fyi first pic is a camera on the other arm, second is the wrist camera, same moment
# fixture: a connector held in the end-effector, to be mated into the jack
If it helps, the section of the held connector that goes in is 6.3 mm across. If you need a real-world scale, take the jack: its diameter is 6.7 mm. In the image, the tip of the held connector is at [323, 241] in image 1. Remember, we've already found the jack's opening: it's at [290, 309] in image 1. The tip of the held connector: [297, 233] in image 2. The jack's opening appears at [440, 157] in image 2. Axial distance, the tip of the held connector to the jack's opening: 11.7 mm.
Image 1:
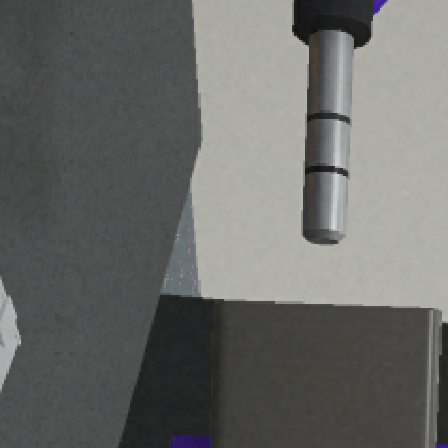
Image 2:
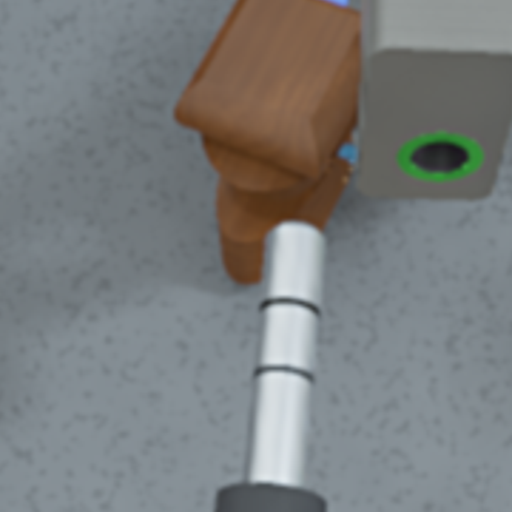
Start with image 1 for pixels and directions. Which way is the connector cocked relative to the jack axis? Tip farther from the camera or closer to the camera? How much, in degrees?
closer, 3°
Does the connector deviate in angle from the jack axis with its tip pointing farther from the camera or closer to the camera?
closer
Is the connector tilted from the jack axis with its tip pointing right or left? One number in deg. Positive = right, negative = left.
-1
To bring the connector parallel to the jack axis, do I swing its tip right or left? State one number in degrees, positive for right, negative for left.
1
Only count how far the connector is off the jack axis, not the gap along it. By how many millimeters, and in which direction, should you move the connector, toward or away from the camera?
15.3 mm toward the camera
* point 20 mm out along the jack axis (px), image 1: [295, 151]
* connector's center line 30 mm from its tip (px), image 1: [332, 33]
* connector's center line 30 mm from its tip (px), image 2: [271, 500]
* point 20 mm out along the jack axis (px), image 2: [438, 324]
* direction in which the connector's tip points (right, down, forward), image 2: [0.08, -0.97, 0.24]
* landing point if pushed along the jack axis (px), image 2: [300, 135]
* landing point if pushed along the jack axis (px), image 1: [320, 323]
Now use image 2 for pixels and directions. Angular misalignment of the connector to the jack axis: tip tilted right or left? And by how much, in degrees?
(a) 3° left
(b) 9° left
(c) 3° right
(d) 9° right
c
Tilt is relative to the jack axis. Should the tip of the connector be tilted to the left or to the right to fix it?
The tip should be tilted to the left.
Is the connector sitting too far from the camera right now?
No
